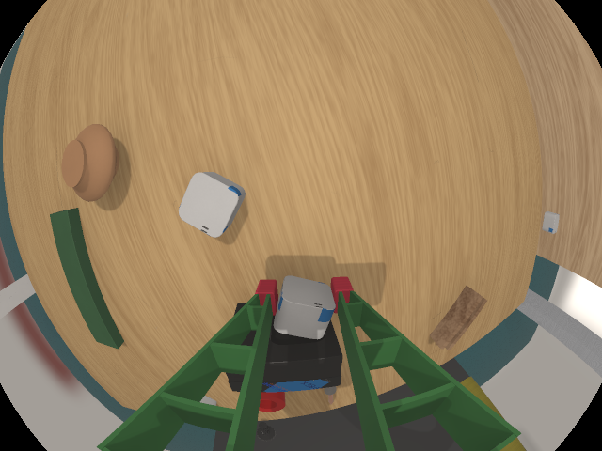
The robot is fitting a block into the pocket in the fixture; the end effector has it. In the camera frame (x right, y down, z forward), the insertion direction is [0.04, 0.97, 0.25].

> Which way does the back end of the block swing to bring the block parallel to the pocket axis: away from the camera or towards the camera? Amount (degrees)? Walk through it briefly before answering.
Leading end at x=298, y=320
20 mm back along its center line: x=308, y=291
If it were straight, that would be at x=297, y=291
The difference has a component of 0.1 px away from the camera
At about 1.04 px/mm, that's 0.1 / 1.04 = 0.1 mm
Its back end leans asin(0.1 / 20) = 0° that way
=> 0°
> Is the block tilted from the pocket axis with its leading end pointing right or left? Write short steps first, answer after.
Leading end at x=298, y=320
20 mm back along its center line: x=308, y=291
If it were straight, that would be at x=297, y=291
The difference has a component of 11.5 px right
At about 1.97 px/mm, that's 11.5 / 1.97 = 5.8 mm
Its back end leans asin(5.8 / 20) = 17° that way, so its leading end points left
=> Left
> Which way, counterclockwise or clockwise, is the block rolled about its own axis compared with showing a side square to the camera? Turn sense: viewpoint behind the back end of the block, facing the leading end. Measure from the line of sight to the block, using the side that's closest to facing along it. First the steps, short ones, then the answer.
Across its leading end, its midline runs from x=274, y=315 to x=321, y=325
Square to the camera, that would run from x=275, y=312 to x=321, y=327
So it's rolled about 11° counterclockwise
=> Counterclockwise
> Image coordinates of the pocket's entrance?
x=296, y=325
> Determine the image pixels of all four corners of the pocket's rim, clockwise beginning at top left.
x=270, y=311, x=318, y=307, x=328, y=340, x=269, y=345
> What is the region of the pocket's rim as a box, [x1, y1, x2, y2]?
[269, 307, 328, 345]
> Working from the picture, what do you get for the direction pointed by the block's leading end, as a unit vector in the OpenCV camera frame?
[-0.26, 0.94, 0.22]
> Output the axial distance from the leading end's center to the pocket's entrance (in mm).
4.1
